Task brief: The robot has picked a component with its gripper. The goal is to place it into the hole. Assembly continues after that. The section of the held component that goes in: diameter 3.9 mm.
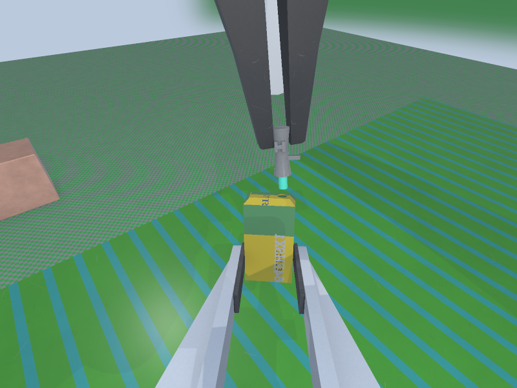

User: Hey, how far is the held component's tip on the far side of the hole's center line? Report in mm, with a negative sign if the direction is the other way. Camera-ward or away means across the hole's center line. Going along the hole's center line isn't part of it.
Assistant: -1.3
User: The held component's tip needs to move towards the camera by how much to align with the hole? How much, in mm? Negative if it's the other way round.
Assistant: -1.3
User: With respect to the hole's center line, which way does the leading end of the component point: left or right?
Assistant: Right
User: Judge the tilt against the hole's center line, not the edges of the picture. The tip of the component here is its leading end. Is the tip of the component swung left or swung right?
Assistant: It's swung right.
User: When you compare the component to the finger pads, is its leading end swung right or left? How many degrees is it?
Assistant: 3 degrees left
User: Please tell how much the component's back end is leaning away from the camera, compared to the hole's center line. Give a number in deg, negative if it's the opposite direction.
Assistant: -1
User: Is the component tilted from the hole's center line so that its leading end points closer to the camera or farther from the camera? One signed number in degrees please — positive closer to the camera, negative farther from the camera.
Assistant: -1
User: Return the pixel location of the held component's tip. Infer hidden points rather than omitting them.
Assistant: (283, 188)
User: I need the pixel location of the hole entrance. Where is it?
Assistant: (282, 195)
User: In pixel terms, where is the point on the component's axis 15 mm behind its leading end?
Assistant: (281, 155)
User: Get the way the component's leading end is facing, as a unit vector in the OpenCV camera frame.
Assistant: [0.07, 0.92, 0.38]
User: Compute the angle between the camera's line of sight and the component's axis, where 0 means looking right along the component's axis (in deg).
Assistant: 70
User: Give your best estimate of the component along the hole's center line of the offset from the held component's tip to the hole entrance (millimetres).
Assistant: 4.2
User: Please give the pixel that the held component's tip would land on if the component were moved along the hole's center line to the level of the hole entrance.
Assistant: (282, 196)
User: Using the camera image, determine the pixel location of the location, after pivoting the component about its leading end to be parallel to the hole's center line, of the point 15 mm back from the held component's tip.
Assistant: (284, 154)
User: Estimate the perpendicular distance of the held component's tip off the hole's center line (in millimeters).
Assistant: 1.4
